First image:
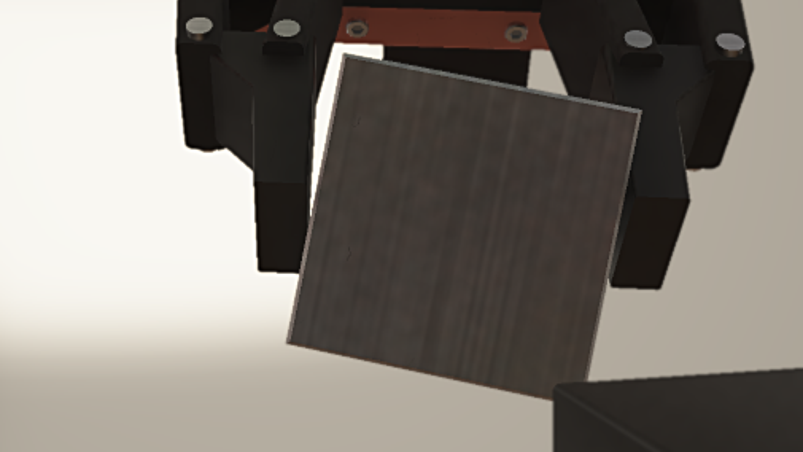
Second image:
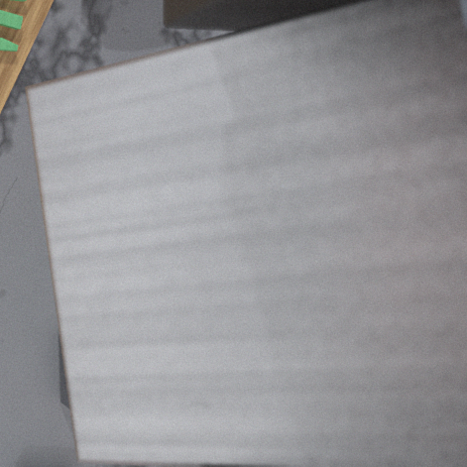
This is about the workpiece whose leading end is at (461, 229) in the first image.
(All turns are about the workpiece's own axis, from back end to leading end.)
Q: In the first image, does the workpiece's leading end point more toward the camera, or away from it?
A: toward

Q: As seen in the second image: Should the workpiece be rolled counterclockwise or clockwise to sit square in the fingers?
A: clockwise

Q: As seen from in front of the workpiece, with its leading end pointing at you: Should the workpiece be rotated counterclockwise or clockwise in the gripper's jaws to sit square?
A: counterclockwise

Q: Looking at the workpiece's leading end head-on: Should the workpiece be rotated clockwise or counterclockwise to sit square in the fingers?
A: counterclockwise
